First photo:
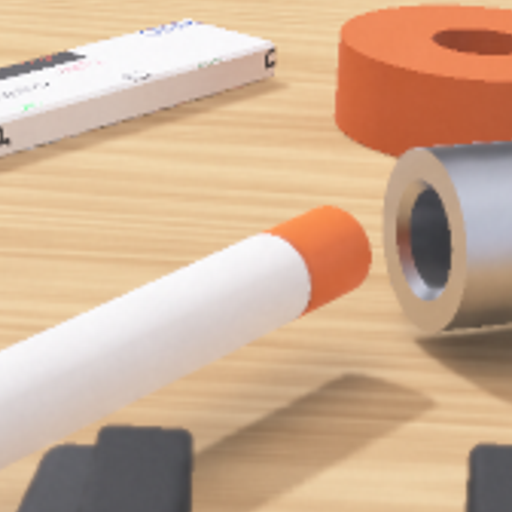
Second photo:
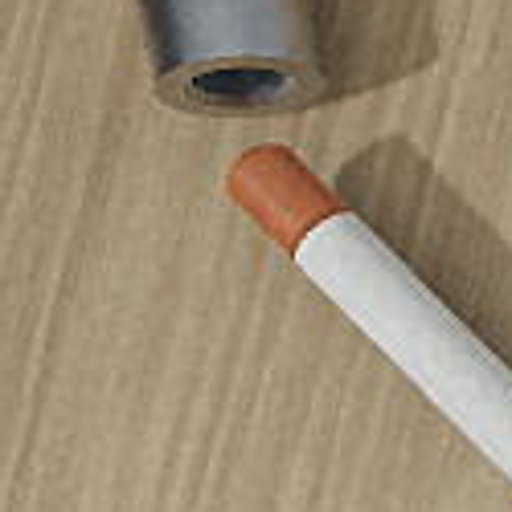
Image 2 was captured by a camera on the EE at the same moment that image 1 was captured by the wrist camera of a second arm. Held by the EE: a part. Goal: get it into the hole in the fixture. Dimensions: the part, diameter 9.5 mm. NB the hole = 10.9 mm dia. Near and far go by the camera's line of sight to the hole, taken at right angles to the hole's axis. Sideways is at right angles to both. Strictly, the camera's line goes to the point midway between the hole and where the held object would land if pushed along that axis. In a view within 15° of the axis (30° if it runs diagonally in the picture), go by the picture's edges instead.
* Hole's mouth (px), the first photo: (423, 240)
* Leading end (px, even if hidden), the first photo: (338, 247)
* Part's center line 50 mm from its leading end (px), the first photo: (51, 385)
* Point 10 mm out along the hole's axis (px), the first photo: (339, 248)
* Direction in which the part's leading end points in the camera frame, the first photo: [0.46, -0.27, 0.84]
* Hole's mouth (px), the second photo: (241, 88)
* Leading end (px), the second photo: (253, 166)
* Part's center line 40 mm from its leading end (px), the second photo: (477, 392)
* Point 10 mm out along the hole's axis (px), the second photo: (257, 165)
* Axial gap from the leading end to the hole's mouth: 9.9 mm
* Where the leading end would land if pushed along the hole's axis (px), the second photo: (237, 89)
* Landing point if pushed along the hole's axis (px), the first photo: (420, 239)

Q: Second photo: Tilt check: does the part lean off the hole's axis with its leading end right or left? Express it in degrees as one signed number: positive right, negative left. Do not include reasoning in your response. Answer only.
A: -30

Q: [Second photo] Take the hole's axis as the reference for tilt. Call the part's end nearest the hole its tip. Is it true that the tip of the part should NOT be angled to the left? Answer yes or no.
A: yes

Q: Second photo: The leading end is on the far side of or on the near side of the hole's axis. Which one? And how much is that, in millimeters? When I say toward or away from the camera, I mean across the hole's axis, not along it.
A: Far side, 0.3 mm

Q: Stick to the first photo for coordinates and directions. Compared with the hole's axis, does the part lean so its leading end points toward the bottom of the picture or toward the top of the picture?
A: Up
